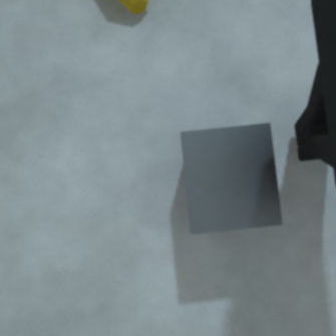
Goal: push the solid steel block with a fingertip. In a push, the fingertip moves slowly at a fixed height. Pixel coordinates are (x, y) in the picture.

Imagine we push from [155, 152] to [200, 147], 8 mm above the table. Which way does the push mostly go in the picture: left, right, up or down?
right

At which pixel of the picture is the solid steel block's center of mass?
[229, 181]

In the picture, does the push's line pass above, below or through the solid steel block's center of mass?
Above it

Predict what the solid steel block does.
It slides, and turns clockwise by about 15° (seen from above).
